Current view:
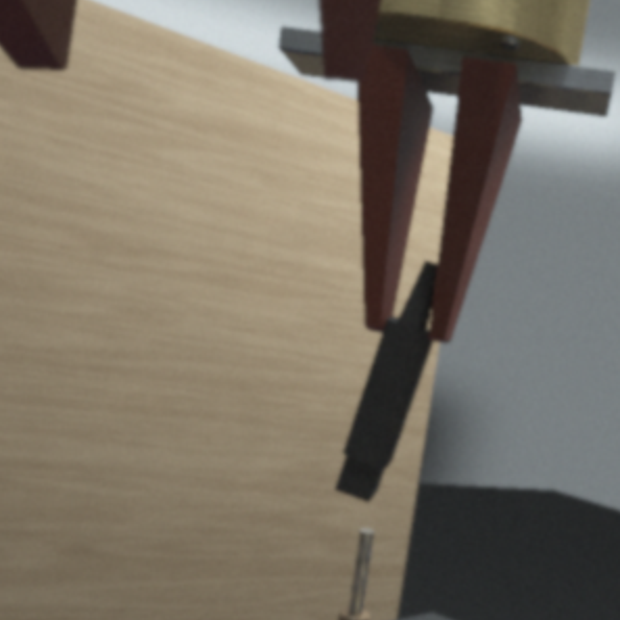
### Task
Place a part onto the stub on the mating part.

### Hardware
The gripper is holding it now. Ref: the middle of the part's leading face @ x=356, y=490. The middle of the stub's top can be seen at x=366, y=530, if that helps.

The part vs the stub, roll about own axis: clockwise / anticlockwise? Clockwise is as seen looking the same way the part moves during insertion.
clockwise
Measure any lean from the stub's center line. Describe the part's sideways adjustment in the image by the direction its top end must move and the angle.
Left, 10°
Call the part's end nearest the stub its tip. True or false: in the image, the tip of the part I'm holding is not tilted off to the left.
False
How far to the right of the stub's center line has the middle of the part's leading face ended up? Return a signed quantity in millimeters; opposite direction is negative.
-4.6
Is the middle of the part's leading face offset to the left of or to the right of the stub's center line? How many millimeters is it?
left, 4.6 mm
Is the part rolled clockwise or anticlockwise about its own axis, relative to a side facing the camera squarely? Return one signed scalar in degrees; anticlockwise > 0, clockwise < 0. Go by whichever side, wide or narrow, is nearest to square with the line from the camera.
-7
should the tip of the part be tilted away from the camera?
no
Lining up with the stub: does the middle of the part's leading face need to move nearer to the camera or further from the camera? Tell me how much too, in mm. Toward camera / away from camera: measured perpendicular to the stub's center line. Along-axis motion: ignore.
Can't tell exactly from this view: probably between 6.0 mm nearer and 7.0 mm further. I'd look again from closer, or from another side.
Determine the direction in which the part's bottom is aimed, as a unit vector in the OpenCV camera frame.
[-0.34, 0.91, 0.22]
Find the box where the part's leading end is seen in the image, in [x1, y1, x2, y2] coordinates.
[333, 479, 377, 503]
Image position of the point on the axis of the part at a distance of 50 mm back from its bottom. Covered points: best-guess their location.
x=413, y=322
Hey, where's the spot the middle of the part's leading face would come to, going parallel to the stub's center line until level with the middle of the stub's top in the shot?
x=350, y=529
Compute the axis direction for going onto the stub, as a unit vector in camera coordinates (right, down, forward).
[-0.16, 0.98, 0.11]
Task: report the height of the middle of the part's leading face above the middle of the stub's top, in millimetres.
11.1 mm
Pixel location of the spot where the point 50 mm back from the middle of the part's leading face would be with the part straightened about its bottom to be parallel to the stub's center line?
x=382, y=314
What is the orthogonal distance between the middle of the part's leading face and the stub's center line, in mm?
4.7 mm
